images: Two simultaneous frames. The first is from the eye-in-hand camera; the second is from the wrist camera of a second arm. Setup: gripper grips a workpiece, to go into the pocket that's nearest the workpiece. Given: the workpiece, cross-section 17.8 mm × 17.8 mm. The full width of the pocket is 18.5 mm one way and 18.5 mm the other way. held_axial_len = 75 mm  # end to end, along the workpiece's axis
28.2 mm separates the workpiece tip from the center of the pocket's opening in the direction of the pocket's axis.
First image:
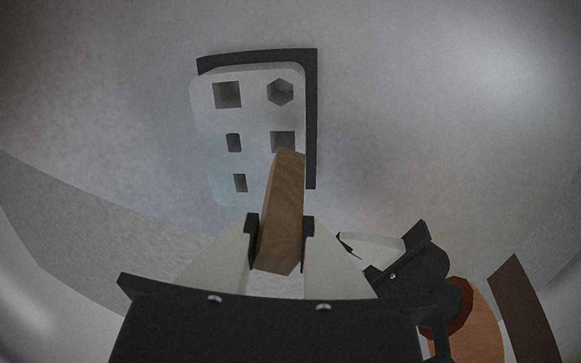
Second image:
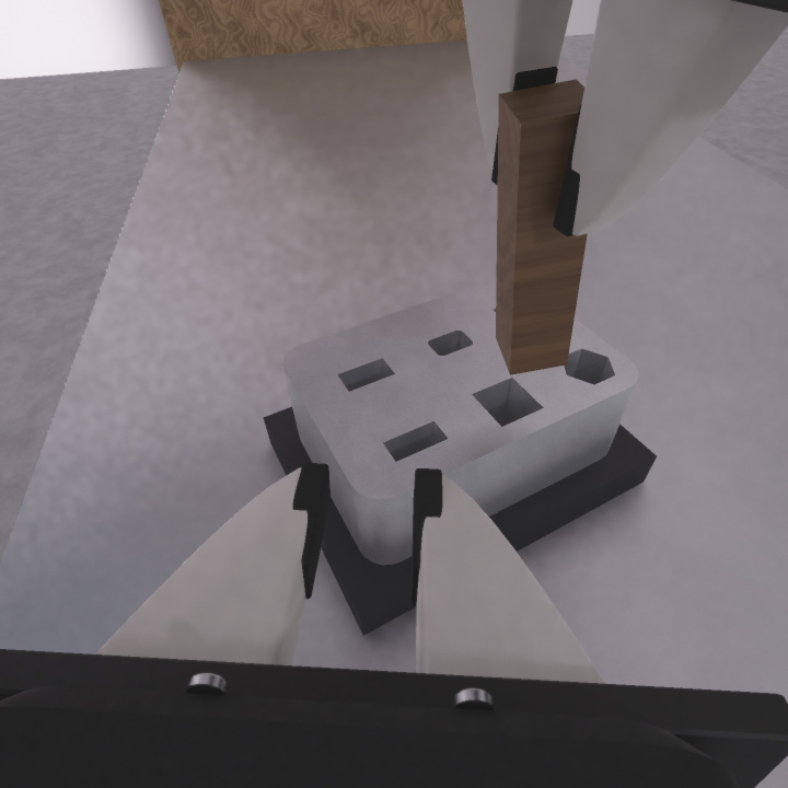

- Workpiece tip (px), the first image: (287, 160)

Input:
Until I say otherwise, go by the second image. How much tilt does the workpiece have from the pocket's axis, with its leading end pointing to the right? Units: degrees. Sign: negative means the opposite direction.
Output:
+5
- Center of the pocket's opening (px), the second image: (507, 401)

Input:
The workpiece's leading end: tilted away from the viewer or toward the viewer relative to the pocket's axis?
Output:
Away

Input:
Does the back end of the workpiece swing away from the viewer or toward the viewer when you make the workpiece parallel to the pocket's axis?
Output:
Away

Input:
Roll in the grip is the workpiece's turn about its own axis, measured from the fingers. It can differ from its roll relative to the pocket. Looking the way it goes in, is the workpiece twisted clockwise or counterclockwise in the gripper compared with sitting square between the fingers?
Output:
It's twisted clockwise in the gripper.

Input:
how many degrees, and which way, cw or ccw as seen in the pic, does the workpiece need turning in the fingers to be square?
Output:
18° ccw
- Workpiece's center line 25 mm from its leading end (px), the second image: (535, 287)
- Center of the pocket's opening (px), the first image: (282, 142)
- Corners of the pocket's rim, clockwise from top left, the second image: (471, 394), (512, 377), (543, 407), (501, 426)
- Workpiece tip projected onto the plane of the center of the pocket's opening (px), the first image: (290, 141)
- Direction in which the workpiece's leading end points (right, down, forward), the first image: [0.07, -0.67, 0.74]
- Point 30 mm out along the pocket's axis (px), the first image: (278, 162)

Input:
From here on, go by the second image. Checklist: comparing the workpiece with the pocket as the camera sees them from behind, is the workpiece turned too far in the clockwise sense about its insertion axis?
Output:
Yes

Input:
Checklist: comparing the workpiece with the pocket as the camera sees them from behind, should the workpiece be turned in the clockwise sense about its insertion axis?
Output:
No
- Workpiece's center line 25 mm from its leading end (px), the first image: (284, 186)

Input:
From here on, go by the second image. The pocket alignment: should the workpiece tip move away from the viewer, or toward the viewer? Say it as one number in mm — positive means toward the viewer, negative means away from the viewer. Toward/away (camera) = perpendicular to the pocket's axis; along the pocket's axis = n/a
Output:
-4.0

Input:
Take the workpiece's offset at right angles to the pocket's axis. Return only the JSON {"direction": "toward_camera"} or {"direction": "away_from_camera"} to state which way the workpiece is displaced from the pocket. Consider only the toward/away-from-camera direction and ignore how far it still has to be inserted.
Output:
{"direction": "toward_camera"}
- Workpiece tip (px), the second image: (530, 350)
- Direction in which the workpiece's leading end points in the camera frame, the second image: [0.13, 0.66, 0.74]
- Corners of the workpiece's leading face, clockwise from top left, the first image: (278, 145), (305, 154), (295, 174), (270, 166)
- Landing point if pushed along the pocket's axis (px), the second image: (517, 411)

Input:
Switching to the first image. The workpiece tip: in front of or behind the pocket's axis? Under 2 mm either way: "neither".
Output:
neither

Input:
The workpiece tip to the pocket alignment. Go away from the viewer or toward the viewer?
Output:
Away

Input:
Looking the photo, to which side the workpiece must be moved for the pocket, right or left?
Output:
Left

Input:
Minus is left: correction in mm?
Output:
-5.7 mm
